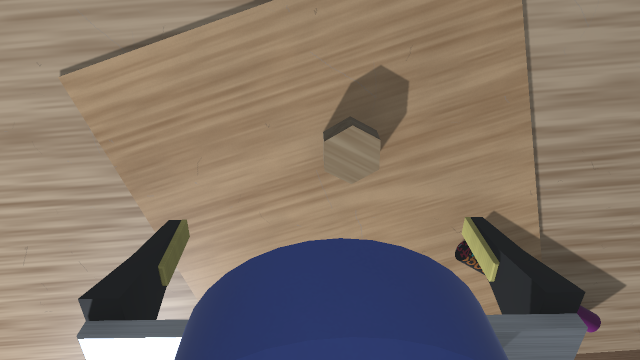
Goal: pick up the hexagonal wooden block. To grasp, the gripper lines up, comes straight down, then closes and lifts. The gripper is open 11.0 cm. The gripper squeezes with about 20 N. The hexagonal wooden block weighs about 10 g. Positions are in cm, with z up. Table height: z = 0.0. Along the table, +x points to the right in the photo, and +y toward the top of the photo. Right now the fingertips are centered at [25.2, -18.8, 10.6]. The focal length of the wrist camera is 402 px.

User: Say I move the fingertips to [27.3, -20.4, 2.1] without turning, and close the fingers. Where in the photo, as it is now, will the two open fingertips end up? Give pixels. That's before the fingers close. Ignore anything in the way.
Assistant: [265, 169] and [446, 168]

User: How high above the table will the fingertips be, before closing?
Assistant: 2.1 cm

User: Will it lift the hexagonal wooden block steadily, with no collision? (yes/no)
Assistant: no

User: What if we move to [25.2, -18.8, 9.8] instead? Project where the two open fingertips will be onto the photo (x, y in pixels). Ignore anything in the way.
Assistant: [194, 216] and [456, 213]

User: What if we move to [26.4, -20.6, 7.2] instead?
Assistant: [237, 218] and [457, 216]
